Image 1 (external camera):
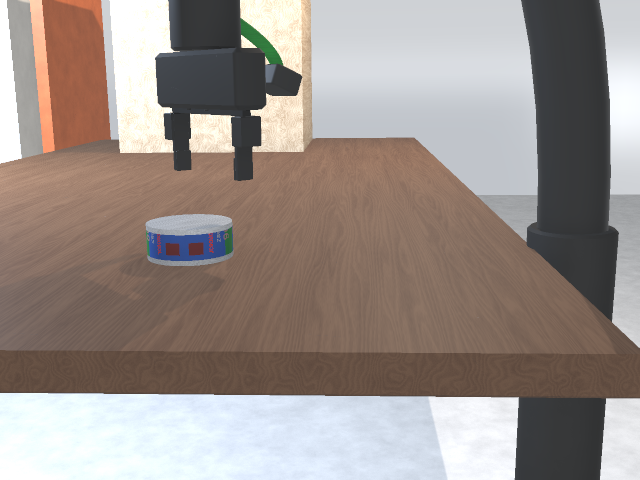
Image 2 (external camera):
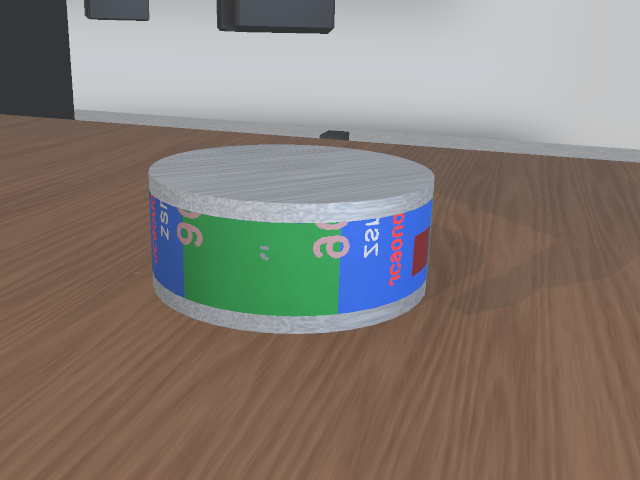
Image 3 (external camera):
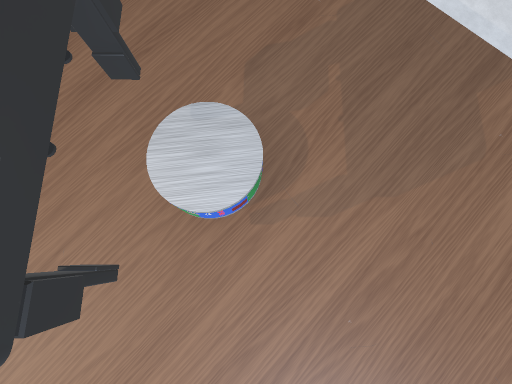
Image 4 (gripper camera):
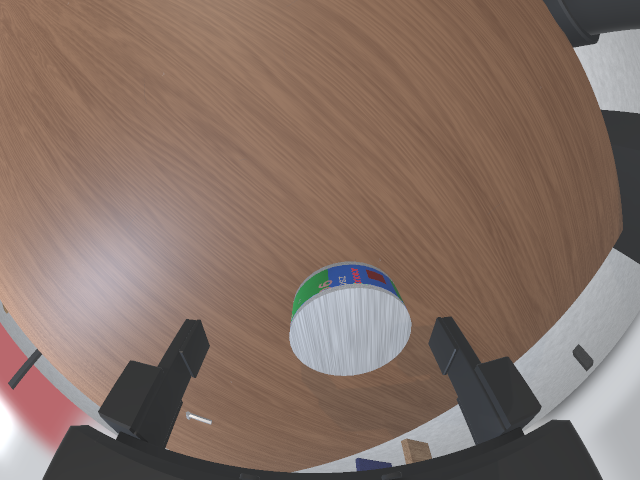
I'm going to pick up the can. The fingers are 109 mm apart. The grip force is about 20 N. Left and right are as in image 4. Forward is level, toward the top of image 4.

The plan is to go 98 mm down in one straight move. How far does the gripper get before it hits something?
About 77 mm
